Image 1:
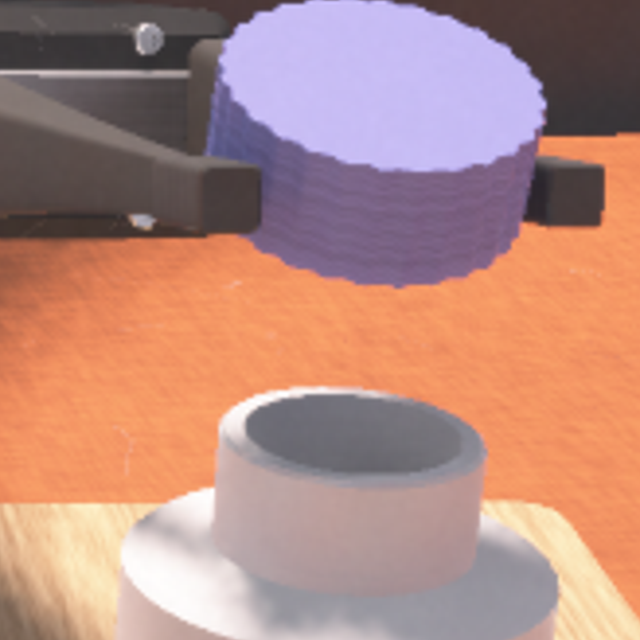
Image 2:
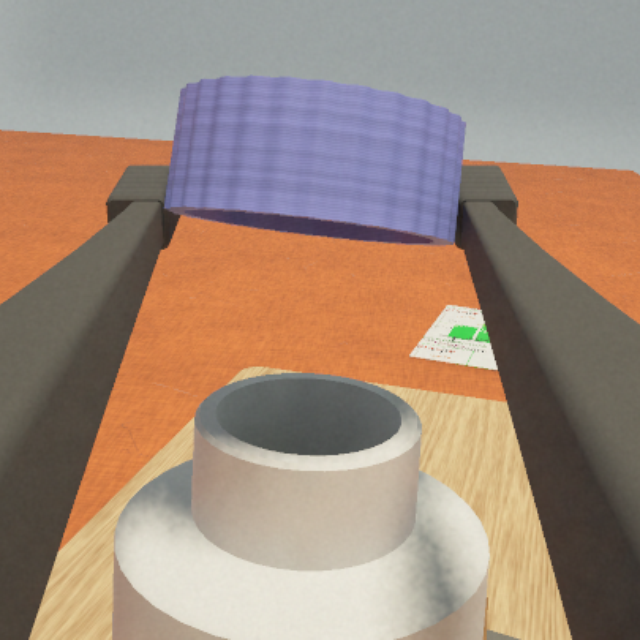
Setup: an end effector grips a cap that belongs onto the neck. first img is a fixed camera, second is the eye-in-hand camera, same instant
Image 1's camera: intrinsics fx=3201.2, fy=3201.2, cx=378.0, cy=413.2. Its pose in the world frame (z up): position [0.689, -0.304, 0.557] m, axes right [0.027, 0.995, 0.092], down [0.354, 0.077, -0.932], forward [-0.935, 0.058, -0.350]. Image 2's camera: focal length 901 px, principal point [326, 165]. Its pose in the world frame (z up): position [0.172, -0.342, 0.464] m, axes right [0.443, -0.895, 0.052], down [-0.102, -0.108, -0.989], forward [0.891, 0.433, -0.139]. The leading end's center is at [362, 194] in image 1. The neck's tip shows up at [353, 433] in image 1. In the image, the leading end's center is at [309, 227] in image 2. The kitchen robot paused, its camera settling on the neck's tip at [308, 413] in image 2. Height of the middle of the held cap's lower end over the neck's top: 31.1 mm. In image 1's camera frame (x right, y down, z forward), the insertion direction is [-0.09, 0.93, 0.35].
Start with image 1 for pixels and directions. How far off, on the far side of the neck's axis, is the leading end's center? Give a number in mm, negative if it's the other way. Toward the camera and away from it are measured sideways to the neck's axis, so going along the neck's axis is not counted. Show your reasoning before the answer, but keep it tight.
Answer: Image 1: leading end at [362, 194], neck at [353, 433]
Image 2: leading end at [309, 227], neck at [308, 413]
Let g be the gap along the axis, d the offset away from image 1's camera, and s the offset to the right in image 1
s ≈ -1.8 mm
In image 1 it looks 31.2 mm out along the axis: 0.93 g + 0.36 d = 31.2
In image 2 it looks 26.1 mm out along the axis: 0.92 g - 0.35 d + 0.19 s = 26.1
Solving: g = 31.1 mm, d = 6.3 mm
Answer: 6.3

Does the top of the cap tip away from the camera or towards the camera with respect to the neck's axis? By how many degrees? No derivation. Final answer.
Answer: towards, 16°

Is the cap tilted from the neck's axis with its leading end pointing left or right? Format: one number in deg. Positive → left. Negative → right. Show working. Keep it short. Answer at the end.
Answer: Leading end at [362, 194]
10 mm back along its center line: [374, 130]
If it were straight, that would be at [369, 121]
The difference has a component of 5.6 px right
At about 7.72 px/mm, that's 5.6 / 7.72 = 0.7 mm
Its top leans asin(0.7 / 10) = 4° that way, so its leading end points left
Answer: 4
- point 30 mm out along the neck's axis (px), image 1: [374, 217]
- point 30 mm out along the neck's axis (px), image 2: [318, 226]
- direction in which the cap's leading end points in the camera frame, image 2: [-0.12, 0.98, -0.13]
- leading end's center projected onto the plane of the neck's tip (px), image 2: [299, 429]
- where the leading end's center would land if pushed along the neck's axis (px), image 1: [341, 416]

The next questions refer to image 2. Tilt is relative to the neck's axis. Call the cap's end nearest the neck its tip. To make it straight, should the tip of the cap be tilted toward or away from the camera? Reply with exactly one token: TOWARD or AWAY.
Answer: AWAY
